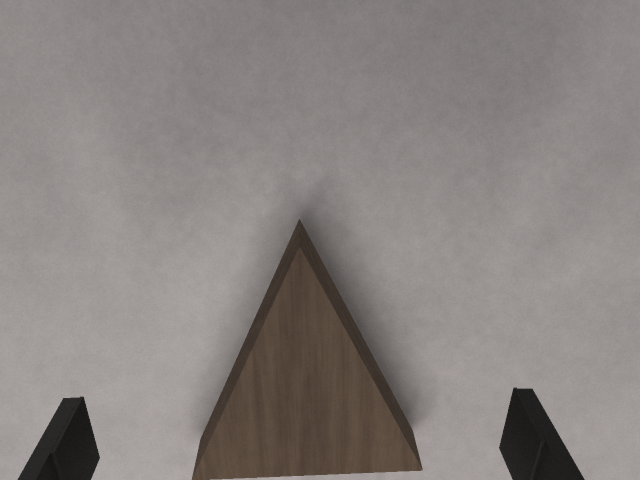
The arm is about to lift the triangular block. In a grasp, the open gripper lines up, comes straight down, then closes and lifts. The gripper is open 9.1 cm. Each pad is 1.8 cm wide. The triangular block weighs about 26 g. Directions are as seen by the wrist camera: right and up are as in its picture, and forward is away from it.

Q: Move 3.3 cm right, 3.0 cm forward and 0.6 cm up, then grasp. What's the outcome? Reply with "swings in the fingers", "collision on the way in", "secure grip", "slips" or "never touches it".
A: collision on the way in

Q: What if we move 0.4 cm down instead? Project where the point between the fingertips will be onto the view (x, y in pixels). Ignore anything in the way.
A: (302, 442)

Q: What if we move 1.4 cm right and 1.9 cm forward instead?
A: (358, 396)

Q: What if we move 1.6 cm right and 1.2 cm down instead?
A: (376, 476)

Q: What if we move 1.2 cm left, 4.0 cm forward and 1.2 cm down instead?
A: (266, 414)

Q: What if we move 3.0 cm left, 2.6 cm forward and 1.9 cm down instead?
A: (195, 458)
